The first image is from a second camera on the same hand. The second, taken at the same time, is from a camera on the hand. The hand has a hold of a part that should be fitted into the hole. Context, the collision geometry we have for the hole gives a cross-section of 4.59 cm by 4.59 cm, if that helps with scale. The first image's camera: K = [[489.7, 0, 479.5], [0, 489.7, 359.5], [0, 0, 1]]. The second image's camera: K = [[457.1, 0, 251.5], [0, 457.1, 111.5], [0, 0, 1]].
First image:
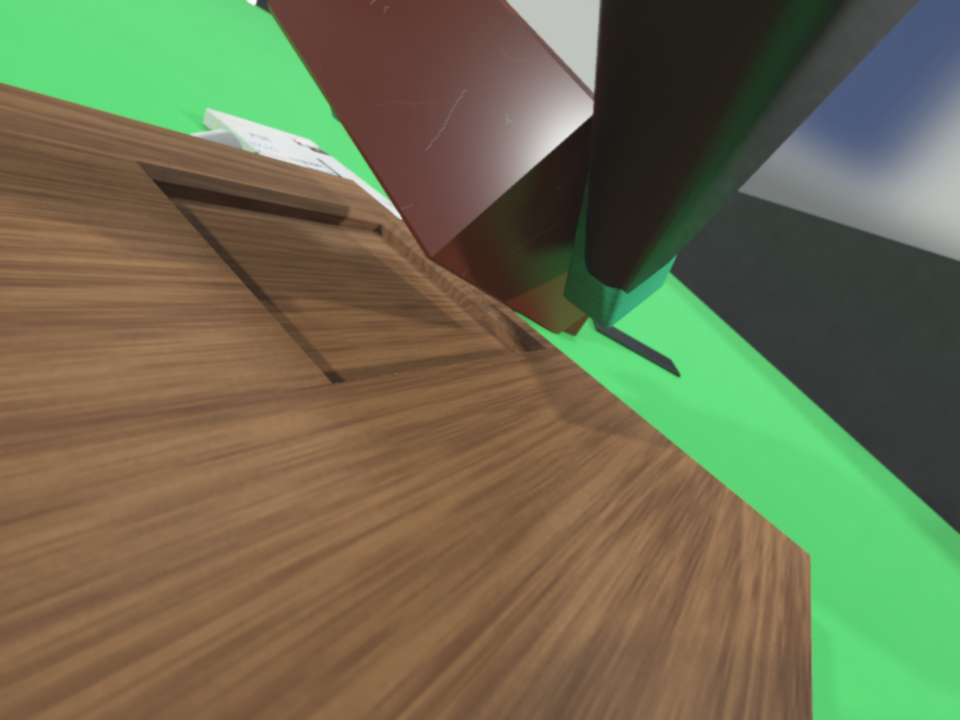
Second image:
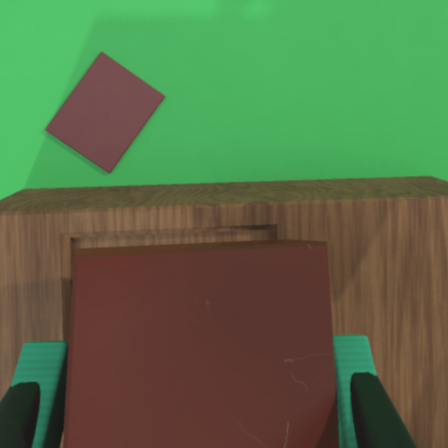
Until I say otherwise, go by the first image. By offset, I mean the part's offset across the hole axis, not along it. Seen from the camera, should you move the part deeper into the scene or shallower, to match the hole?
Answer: Deeper
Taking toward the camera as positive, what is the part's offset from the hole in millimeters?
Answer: 1 mm
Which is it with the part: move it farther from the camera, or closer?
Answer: Move it farther from the camera, 1 mm.
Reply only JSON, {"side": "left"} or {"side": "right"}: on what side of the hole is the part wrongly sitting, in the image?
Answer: {"side": "right"}
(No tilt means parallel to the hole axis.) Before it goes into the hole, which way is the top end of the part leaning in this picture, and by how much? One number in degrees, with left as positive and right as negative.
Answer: -20.9°
